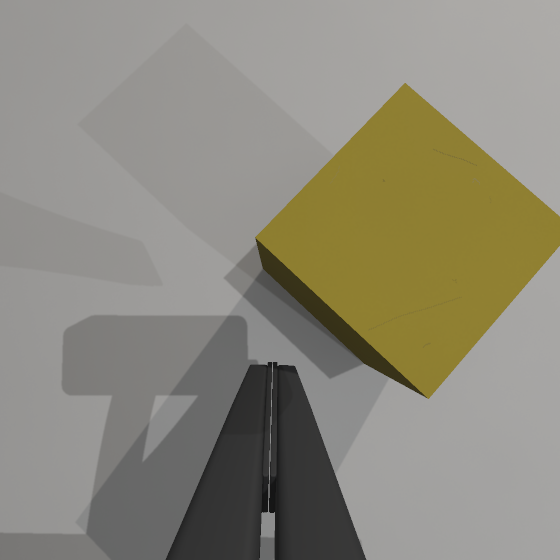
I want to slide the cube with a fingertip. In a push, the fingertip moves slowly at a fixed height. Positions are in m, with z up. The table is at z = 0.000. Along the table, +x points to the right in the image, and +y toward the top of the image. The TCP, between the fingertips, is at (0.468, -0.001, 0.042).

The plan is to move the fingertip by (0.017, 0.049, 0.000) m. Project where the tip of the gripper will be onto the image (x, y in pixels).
(329, 211)

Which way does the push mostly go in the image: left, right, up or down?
up

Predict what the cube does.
It slides, and turns clockwise by about 35° (seen from above).
